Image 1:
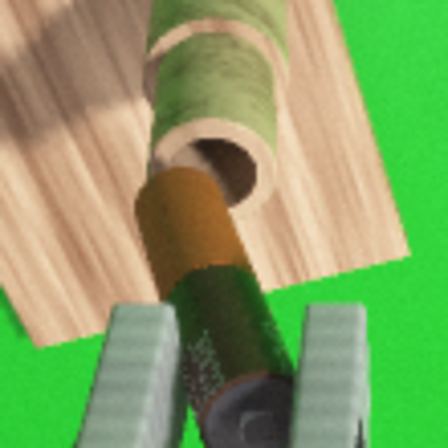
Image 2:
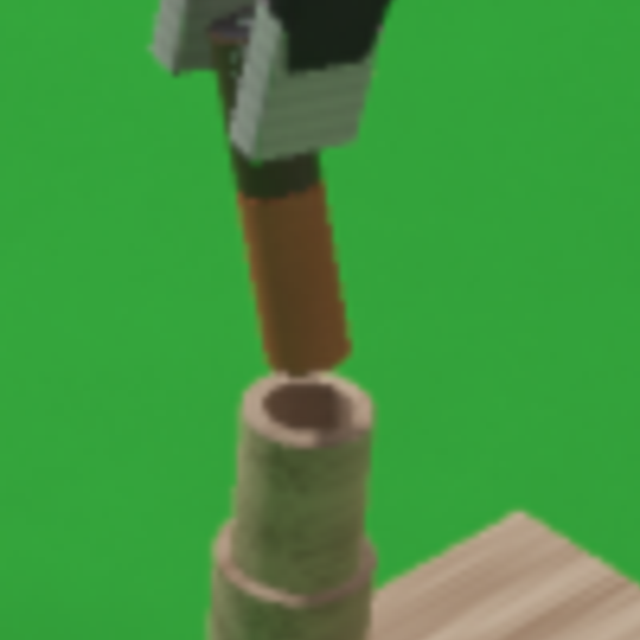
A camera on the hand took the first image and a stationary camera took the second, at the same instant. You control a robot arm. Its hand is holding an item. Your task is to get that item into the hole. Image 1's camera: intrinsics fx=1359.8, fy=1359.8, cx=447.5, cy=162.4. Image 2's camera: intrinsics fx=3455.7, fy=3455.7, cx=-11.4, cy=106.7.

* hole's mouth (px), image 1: [212, 174]
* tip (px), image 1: [178, 204]
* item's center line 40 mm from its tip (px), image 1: [246, 396]
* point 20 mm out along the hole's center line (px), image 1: [208, 274]
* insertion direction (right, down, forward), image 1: [-0.12, -0.57, 0.82]
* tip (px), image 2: [309, 358]
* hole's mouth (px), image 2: [308, 406]
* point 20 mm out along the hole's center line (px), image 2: [321, 269]
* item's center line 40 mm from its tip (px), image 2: [257, 53]
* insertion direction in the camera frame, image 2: [-0.03, 0.87, 0.50]
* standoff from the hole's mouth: 10 mm
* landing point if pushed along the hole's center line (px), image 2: [303, 427]
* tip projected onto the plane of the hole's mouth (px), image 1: [181, 156]

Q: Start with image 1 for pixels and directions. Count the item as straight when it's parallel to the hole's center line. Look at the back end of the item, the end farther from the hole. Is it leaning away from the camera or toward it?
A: Toward it

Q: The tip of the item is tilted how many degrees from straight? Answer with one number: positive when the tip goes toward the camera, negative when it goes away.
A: -9°

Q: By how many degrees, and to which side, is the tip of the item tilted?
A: 11° to the left

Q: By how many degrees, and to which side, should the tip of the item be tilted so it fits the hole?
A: 11° to the right

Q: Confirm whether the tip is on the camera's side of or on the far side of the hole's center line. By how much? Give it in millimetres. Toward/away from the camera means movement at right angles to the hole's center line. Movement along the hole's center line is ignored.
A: camera's side, 3 mm

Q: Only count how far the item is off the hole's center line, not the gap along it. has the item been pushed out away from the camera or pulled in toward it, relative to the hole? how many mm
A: pulled in toward the camera, 3 mm

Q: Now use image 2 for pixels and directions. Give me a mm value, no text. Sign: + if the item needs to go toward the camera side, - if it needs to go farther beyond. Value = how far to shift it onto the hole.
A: -5

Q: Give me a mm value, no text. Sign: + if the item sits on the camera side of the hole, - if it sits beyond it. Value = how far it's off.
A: 5

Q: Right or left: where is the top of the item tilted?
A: left

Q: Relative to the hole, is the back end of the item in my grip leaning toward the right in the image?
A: No
